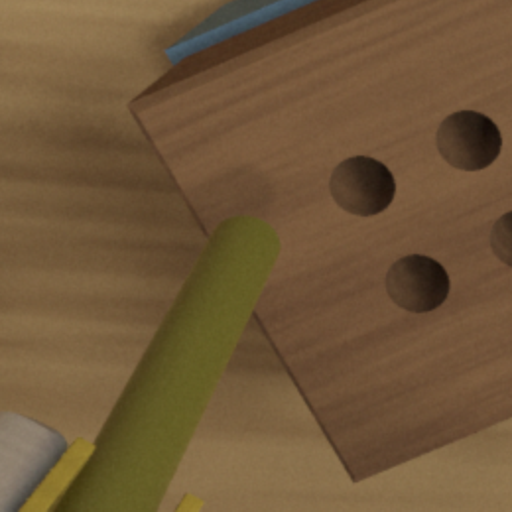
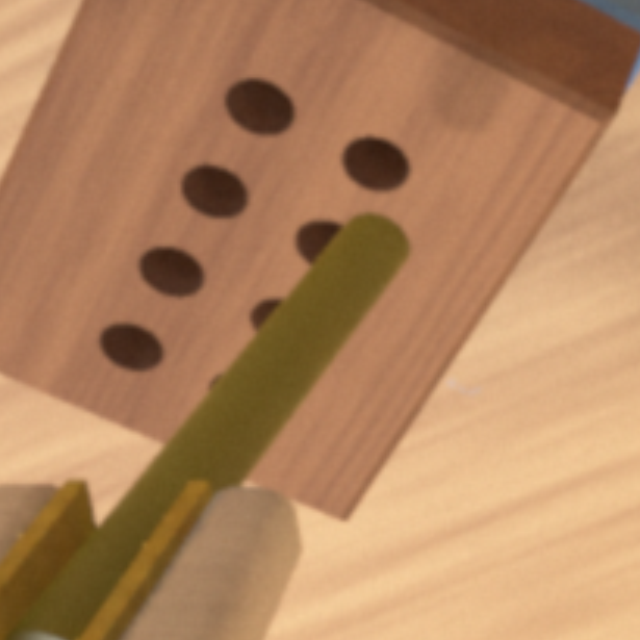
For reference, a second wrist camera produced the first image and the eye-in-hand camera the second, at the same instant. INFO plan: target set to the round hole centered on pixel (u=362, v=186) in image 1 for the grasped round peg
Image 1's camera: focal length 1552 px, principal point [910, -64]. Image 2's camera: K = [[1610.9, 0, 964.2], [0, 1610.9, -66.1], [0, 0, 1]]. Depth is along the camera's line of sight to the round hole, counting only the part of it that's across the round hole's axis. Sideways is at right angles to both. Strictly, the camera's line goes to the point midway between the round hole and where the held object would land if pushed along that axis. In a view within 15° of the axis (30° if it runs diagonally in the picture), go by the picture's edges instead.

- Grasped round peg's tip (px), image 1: [245, 245]
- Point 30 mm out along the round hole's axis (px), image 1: [252, 342]
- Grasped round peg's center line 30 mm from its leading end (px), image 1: [124, 476]
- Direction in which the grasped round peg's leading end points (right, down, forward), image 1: [-0.12, -0.34, 0.93]
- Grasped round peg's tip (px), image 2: [376, 242]
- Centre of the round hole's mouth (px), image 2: [375, 164]
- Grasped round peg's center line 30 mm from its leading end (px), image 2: [170, 508]
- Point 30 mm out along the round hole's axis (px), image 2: [240, 399]
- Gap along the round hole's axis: 14 mm
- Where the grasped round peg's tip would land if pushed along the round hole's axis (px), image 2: [430, 142]
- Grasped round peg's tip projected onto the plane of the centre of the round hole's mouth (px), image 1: [298, 178]
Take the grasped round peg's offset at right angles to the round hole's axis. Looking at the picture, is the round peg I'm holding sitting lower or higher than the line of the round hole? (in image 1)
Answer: higher
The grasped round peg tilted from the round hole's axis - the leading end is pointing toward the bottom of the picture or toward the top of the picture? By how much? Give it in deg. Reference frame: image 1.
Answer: Up, 5.9°
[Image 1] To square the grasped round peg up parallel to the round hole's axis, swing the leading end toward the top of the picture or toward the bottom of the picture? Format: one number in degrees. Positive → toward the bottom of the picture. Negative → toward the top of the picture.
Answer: 5.9
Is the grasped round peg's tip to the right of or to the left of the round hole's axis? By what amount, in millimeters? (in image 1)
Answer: Left, 6 mm
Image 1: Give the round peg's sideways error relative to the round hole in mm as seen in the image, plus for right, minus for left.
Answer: -6 mm
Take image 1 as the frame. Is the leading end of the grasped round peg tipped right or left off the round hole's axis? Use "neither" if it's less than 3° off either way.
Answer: Left
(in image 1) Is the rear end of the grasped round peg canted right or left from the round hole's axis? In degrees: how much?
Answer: Right, 3.8°
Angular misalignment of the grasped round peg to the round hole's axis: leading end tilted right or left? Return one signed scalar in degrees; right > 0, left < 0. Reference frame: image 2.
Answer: 6.9
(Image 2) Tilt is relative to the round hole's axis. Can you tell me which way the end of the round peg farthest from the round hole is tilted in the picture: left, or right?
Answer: Left
